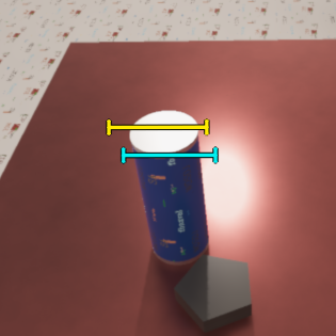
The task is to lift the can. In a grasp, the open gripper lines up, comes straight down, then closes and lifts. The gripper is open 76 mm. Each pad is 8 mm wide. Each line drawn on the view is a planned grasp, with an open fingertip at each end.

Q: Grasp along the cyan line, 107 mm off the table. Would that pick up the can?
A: Yes
